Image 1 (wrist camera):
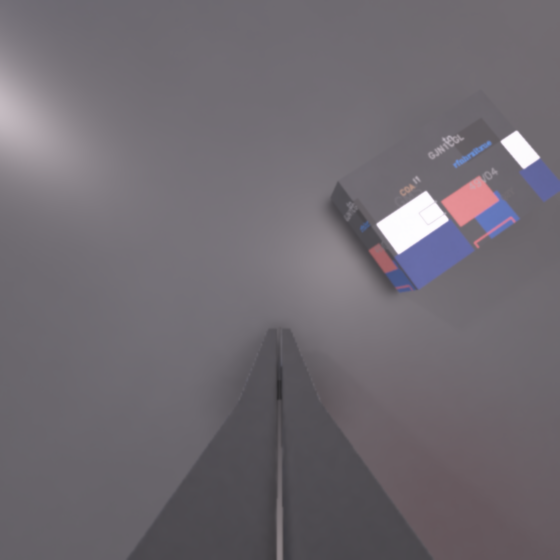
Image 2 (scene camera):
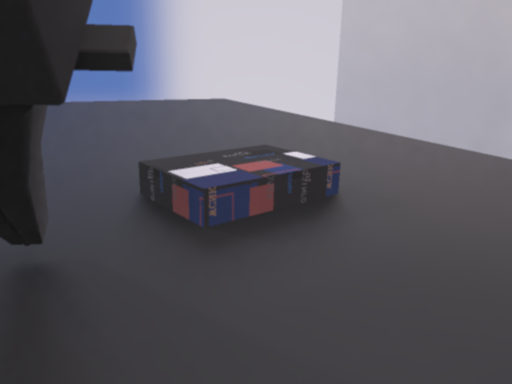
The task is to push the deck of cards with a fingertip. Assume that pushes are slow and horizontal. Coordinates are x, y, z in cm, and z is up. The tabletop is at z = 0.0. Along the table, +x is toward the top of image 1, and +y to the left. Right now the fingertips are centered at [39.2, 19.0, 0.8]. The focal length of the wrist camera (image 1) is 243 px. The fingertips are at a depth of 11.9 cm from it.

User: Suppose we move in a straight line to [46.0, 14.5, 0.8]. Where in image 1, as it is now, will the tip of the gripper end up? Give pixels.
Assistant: [364, 204]

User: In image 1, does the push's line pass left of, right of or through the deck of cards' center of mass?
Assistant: Left of it

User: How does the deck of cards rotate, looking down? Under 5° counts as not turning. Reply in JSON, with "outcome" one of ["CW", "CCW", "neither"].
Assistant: {"outcome": "CW"}
